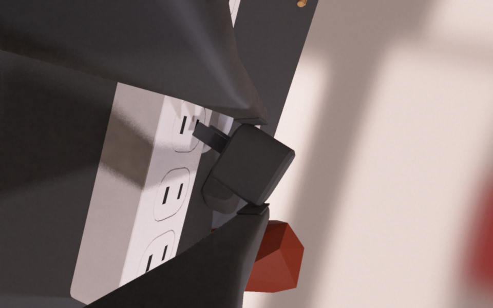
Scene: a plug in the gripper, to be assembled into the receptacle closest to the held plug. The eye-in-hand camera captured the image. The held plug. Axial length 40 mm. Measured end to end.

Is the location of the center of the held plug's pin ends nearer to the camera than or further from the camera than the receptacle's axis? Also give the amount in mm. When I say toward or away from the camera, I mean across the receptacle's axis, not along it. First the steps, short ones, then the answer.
Tip at (201,129), receptacle at (190,126)
Gap along the axis ≈ 4.5 mm
Pushed straight in, it lands at (192,126)
Its miss has a component of 2.7 px further from the camera
Scale that way ≈ 1.0 px/mm
Offset = 2.7 / 1.0 = 2.7 mm
=> further, 2.7 mm

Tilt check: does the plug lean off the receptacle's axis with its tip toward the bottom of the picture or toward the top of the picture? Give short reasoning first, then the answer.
Tip at (201,129)
30 mm back along its center line: (258,166)
If it were straight, that would be at (267,147)
The difference has a component of 20.9 px toward the bottom of the picture
At about 2.41 px/mm, that's 20.9 / 2.41 = 8.7 mm
Its tail end leans asin(8.7 / 30) = 17° that way, so its tip points toward the top of the picture
=> up

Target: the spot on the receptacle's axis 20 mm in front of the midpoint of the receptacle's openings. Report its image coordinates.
(233,138)

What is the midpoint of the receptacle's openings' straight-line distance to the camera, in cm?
12.6 cm
